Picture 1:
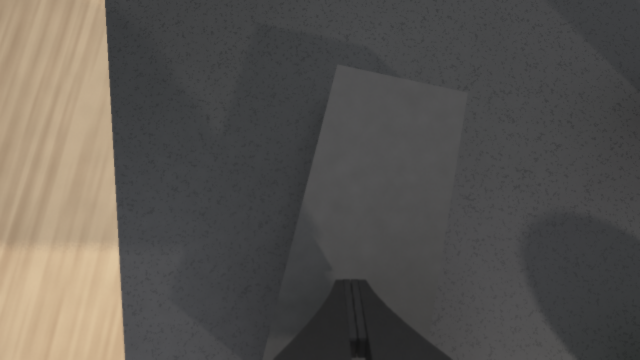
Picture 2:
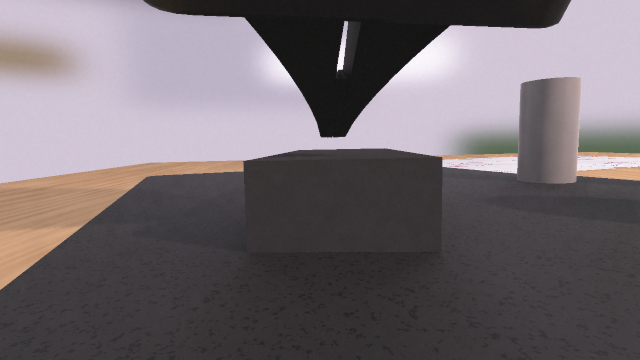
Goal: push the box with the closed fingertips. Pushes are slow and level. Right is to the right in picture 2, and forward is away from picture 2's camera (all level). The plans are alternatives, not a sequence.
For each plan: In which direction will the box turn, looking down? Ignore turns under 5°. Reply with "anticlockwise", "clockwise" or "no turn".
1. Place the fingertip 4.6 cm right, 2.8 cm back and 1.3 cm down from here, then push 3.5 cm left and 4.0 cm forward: clockwise
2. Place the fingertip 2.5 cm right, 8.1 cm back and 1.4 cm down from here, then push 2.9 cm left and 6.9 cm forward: clockwise
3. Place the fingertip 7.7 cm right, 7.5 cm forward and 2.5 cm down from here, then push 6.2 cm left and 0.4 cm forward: anticlockwise
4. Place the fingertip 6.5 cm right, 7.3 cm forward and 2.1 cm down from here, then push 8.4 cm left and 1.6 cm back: anticlockwise
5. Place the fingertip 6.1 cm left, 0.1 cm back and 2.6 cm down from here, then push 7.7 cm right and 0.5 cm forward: anticlockwise
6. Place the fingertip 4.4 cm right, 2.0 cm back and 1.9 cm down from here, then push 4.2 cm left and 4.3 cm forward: clockwise
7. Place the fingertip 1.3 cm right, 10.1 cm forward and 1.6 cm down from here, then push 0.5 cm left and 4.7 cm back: no turn
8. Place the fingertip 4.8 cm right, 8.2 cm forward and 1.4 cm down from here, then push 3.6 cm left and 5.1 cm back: anticlockwise
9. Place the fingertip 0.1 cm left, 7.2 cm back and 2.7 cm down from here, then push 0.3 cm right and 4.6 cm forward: no turn
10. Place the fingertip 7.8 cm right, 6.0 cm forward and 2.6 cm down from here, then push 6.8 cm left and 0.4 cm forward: anticlockwise
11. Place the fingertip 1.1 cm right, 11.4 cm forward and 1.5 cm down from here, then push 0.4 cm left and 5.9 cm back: no turn
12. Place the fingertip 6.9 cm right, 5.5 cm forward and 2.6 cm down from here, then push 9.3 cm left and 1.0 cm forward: anticlockwise
